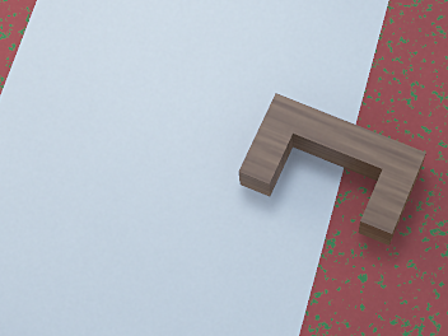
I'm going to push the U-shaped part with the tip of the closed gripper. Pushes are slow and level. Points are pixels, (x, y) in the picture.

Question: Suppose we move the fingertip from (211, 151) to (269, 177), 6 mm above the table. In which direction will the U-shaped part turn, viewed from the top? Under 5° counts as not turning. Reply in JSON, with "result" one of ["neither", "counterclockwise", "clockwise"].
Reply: {"result": "counterclockwise"}
